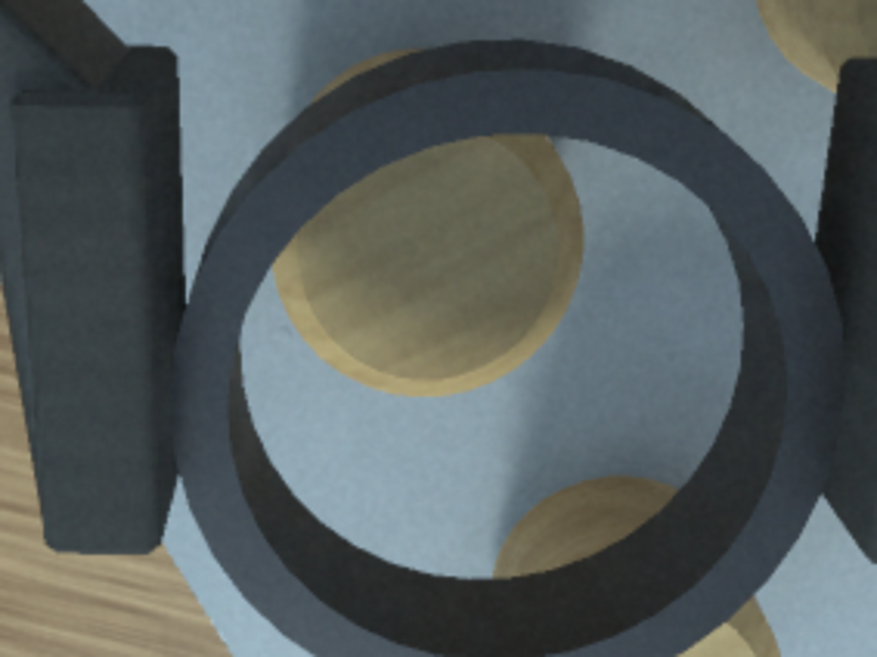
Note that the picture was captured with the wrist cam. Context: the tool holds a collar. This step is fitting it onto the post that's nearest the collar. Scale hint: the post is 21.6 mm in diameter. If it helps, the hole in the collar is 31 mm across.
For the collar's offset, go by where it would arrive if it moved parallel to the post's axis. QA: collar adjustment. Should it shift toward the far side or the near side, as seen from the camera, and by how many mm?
Near side, 3.6 mm
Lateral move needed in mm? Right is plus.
-2.6 mm
